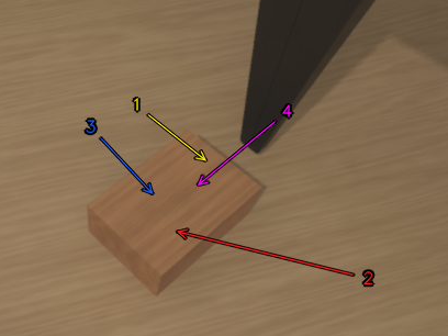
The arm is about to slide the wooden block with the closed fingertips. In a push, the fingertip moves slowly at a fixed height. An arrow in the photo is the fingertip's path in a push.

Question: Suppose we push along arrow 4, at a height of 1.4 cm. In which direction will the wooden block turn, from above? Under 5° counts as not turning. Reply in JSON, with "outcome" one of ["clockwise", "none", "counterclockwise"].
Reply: {"outcome": "none"}
